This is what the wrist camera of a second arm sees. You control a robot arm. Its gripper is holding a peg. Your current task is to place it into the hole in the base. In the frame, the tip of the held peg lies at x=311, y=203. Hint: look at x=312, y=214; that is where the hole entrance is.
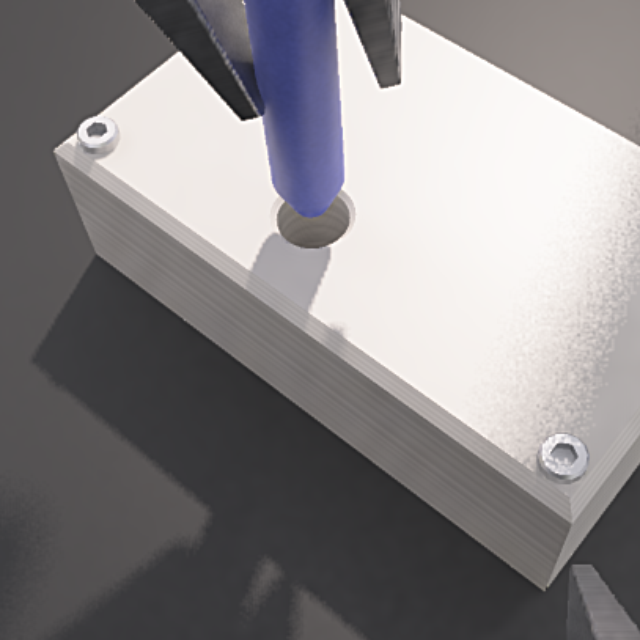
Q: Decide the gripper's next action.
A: It's lined up and straight, so push it straight in.
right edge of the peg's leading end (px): x=328, y=201
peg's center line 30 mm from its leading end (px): x=294, y=51
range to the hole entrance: 15.5 cm
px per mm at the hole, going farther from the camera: 5.4
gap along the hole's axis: 2.6 mm
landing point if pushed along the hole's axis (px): x=312, y=214
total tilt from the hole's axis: 0°
